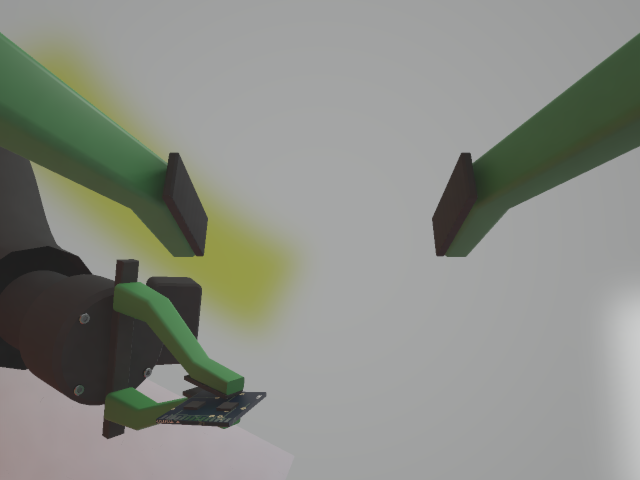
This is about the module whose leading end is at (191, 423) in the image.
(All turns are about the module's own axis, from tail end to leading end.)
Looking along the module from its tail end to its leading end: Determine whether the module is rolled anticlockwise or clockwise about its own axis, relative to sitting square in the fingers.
clockwise

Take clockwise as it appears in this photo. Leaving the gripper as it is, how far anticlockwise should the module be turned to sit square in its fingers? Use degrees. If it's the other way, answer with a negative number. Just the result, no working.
-11.9
